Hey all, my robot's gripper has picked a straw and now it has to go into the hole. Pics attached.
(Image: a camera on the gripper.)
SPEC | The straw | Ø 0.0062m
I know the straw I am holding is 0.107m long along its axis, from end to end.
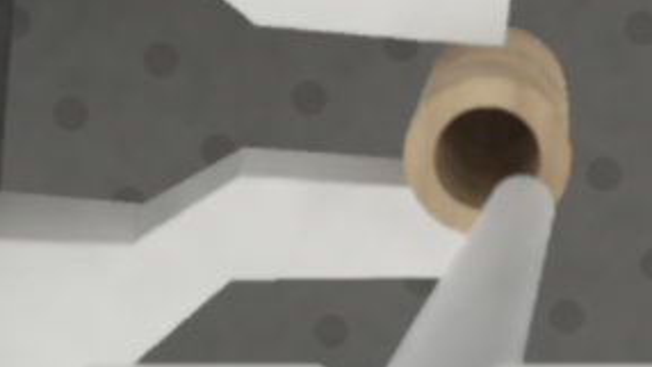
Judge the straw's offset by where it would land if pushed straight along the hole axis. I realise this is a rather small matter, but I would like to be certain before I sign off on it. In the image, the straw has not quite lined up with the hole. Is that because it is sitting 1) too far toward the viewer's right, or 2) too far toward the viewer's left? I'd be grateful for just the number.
1

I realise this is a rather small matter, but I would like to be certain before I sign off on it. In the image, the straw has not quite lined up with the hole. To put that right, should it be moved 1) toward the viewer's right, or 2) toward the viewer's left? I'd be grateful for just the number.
2

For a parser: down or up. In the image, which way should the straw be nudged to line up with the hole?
up

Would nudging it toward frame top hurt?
No

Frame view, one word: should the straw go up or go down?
up

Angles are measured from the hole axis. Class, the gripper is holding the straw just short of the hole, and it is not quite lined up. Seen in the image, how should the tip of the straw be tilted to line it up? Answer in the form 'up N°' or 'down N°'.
up 8°

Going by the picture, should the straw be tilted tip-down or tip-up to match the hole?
tip-up

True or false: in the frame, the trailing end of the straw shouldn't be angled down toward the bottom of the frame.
False

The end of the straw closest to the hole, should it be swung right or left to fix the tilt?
It should be swung left.

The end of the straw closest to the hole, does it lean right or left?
It leans right.
